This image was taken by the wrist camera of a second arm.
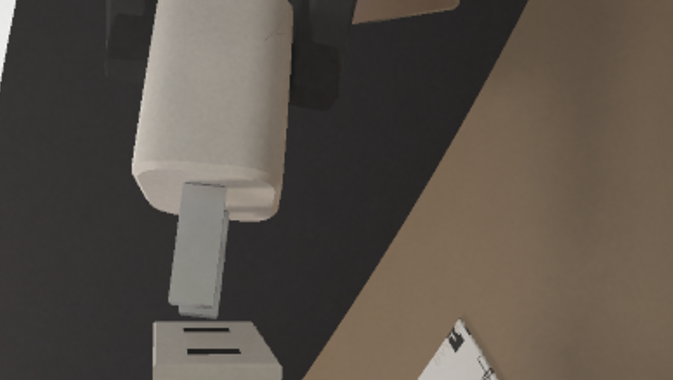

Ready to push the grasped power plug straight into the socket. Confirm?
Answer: No. Tilt the grasped power plug's tail end 6° left and 18° to the near side, pivoting on its tip. Roll it 10° counterclockwise, as seen from its tail end. Shift the grasped power plug 2 mm right. Then push it straight in.

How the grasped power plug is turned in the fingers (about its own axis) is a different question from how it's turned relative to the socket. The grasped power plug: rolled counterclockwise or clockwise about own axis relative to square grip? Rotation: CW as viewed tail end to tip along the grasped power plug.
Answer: Clockwise
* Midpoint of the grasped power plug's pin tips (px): [194, 312]
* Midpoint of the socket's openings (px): [209, 340]
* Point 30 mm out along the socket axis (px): [212, 139]
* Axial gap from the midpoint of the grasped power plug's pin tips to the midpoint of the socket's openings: 4 mm
